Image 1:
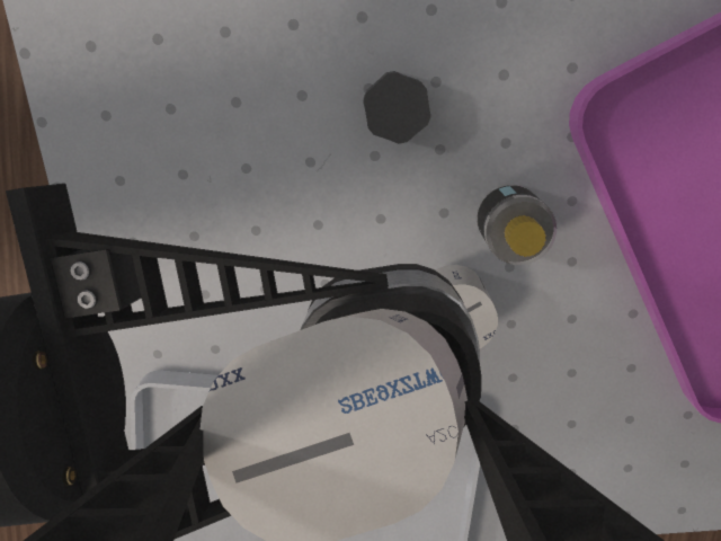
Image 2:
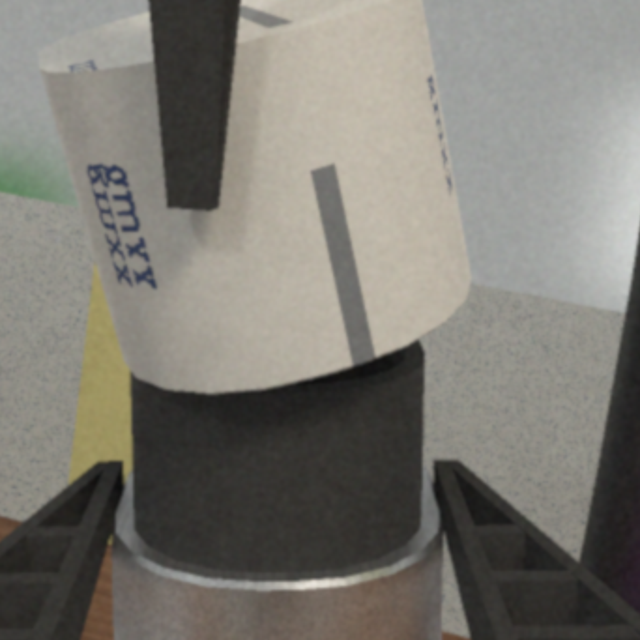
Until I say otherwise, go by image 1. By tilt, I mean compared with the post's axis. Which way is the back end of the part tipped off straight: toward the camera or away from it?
The back end is tipped toward the camera.
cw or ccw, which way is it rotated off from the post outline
ccw
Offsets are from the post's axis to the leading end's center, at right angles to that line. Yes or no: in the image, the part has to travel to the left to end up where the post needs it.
No
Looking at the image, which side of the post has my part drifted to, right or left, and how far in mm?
Left, 7.0 mm
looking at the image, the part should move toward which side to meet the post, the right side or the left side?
the right side
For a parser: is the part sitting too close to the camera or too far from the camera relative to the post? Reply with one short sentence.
It is too far from the camera.
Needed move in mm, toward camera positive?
1.9 mm
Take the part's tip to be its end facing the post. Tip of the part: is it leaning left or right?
Right.
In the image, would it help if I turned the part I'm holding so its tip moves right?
No
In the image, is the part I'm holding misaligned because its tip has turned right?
Yes
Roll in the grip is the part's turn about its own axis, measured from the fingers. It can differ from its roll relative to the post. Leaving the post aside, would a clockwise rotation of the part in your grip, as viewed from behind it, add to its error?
No
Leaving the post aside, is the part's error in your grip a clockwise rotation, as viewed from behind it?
No
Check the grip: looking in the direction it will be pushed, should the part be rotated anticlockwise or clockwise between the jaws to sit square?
It should be rotated clockwise between the jaws.
